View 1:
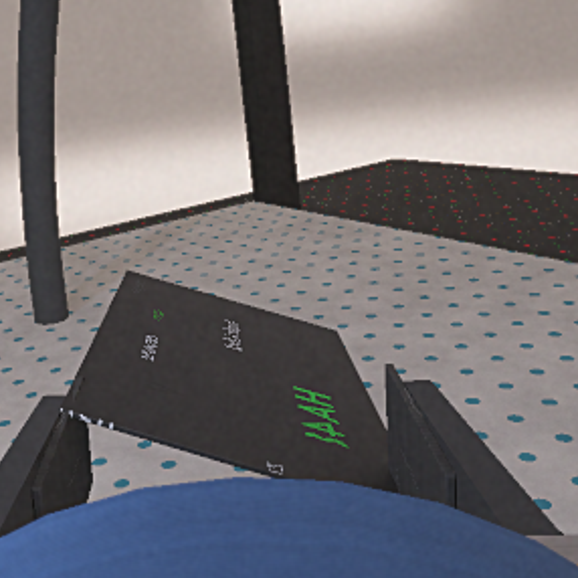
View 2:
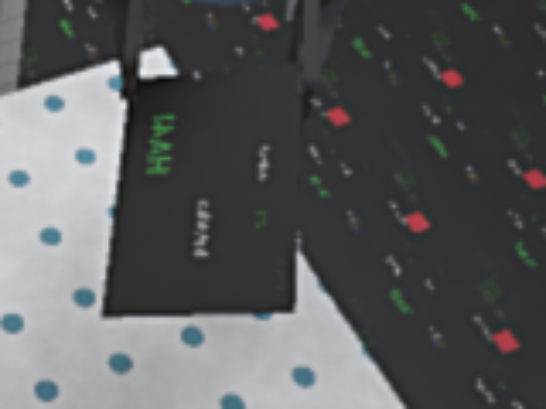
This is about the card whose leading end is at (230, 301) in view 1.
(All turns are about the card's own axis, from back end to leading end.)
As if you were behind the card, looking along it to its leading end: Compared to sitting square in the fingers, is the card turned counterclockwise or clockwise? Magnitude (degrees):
clockwise, 19°

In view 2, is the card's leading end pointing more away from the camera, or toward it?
toward

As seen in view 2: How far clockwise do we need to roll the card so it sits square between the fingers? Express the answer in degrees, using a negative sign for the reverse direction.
19
